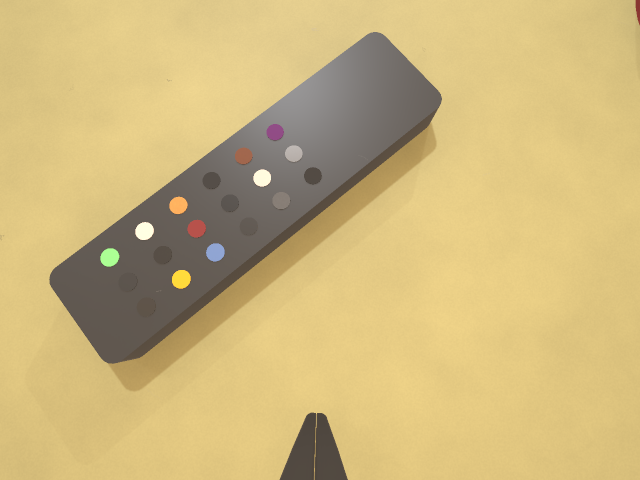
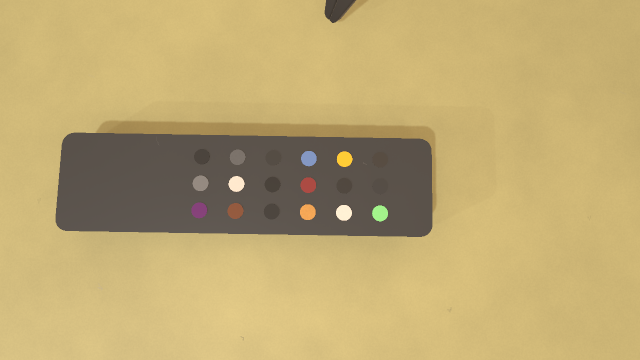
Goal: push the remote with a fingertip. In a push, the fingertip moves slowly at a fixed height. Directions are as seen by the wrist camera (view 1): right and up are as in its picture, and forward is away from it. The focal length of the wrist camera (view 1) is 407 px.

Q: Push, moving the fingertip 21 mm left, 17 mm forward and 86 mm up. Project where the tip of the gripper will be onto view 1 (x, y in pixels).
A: (267, 194)

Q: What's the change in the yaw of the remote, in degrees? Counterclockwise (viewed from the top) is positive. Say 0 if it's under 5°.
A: 0
